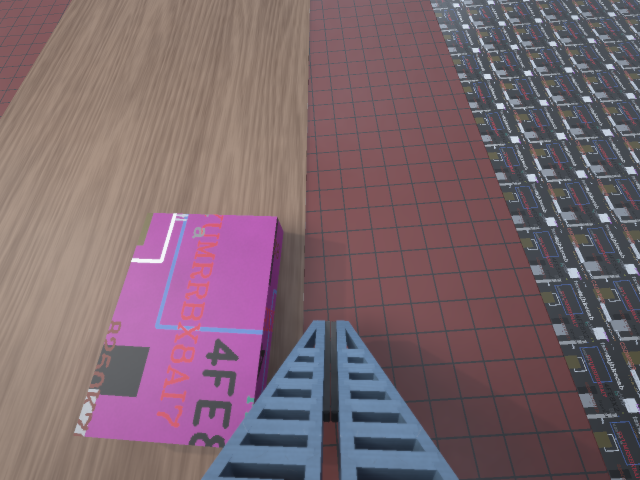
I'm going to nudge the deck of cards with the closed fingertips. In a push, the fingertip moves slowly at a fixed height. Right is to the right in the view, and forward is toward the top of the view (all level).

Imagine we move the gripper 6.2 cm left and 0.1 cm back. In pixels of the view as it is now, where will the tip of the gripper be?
(179, 329)

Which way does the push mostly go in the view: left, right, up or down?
left

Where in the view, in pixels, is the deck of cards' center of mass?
(199, 313)

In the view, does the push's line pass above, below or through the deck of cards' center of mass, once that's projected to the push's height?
Below it

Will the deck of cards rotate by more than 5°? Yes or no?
Yes

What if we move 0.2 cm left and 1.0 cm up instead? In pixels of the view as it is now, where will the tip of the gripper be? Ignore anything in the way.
(324, 324)
